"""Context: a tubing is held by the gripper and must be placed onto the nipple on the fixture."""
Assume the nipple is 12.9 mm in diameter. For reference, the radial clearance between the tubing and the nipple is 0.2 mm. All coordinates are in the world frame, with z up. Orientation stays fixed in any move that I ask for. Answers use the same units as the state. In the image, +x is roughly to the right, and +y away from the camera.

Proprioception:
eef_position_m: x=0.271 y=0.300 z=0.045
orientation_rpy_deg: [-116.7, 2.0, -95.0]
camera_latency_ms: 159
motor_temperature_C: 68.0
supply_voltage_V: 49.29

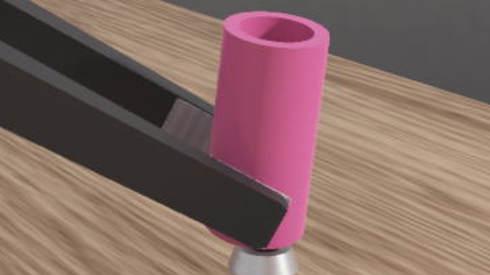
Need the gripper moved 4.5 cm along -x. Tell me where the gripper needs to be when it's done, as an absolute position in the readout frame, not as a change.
x=0.226 y=0.300 z=0.045
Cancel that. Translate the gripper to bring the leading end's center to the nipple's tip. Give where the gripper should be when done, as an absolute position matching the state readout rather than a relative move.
x=0.273 y=0.299 z=0.042
